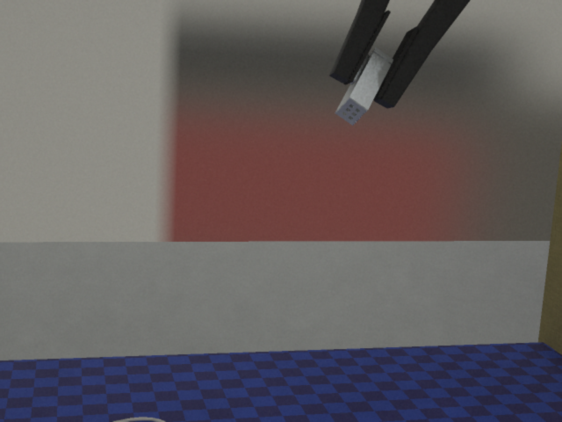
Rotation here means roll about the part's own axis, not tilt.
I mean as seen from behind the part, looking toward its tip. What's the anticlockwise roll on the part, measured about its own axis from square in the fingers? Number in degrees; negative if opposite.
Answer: +4

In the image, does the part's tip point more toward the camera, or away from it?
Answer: Toward
